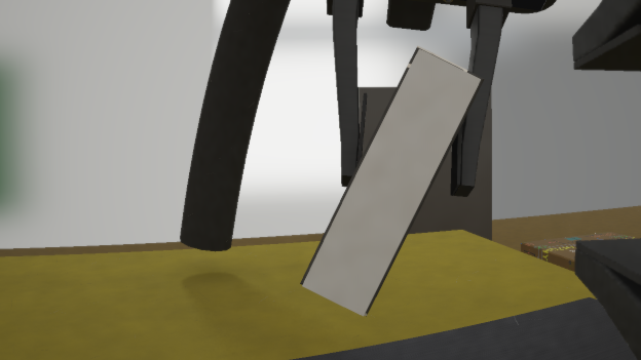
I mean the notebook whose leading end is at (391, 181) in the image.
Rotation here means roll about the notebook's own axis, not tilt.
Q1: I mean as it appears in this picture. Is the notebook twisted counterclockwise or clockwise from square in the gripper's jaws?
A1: Clockwise
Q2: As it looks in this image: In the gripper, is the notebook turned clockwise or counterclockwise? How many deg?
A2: Clockwise, 21°
